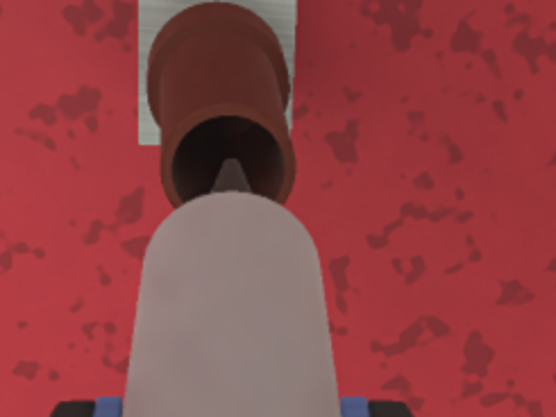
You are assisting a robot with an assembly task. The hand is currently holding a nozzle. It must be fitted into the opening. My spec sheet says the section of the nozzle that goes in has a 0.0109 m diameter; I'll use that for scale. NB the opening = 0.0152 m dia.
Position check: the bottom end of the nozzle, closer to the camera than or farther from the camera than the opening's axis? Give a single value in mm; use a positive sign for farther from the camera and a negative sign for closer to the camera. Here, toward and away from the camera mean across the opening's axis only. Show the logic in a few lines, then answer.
Tip at (231, 166), opening at (228, 170)
Gap along the axis ≈ 8.0 mm
Pushed straight in, it lands at (228, 146)
Its miss has a component of 24.0 px closer to the camera
Scale that way ≈ 7.2 px/mm
Offset = 24.0 / 7.2 = 3.3 mm
Answer: -3.3

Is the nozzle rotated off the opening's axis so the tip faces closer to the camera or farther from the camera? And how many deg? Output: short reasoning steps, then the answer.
If it were straight, the nozzle would be seen about 20° from end-on
It's seen about 18° from end-on
Its back end leans 20 - 18 = 2° closer to the camera, so its tip points farther from the camera
Answer: farther, 2 deg

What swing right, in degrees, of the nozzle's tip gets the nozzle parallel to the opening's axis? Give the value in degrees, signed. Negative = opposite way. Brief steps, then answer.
Tip at (231, 166)
50 mm back along its center line: (231, 327)
If it were straight, that would be at (253, 337)
The difference has a component of 20.3 px left
At about 10.18 px/mm, that's 20.3 / 10.18 = 2.0 mm
Its back end leans asin(2.0 / 50) = 2° that way, so its tip points right
Answer: -2
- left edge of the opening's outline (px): (171, 177)
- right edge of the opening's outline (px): (284, 163)
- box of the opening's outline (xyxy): [171, 115, 284, 223]
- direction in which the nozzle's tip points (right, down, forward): [0.00, -0.46, 0.89]
